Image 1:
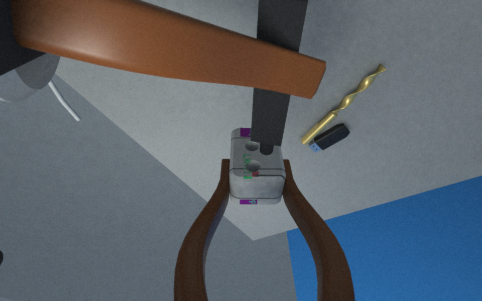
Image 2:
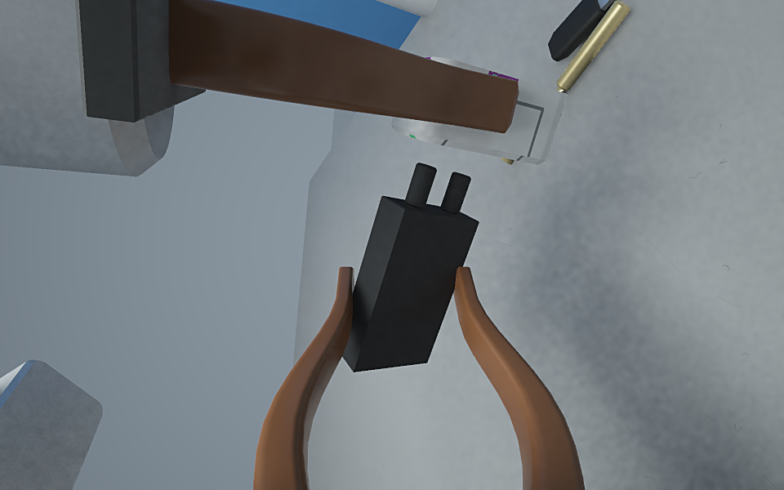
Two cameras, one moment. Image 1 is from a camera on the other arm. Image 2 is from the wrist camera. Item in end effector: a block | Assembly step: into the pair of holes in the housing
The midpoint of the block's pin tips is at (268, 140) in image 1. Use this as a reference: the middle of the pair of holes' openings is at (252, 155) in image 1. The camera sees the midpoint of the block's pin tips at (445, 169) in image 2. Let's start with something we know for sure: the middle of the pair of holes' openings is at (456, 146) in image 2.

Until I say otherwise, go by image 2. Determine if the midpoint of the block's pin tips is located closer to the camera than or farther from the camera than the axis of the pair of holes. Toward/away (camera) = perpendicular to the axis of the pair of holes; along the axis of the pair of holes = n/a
farther
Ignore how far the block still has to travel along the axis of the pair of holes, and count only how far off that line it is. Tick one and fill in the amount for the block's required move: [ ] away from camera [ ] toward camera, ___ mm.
Toward camera, 9.2 mm
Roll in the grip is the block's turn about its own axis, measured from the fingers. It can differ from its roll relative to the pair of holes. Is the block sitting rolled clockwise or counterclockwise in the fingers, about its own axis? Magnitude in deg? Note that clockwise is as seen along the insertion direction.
31 deg clockwise
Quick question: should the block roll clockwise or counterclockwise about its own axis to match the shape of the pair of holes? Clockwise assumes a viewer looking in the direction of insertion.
counterclockwise
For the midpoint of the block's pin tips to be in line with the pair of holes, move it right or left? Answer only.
right
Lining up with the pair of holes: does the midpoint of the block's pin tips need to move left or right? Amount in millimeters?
1.5 mm right
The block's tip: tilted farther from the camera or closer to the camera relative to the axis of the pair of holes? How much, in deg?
2 deg farther
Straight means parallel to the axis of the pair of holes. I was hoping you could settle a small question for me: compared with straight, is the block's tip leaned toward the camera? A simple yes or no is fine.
No
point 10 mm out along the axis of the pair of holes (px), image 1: (253, 142)
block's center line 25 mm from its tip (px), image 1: (273, 104)
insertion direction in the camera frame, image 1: [-0.02, 0.75, 0.66]
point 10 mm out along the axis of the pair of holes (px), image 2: (448, 177)
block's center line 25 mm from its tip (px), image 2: (423, 236)
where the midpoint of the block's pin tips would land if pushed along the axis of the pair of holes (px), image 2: (451, 144)
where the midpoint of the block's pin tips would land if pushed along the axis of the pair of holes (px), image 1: (267, 152)
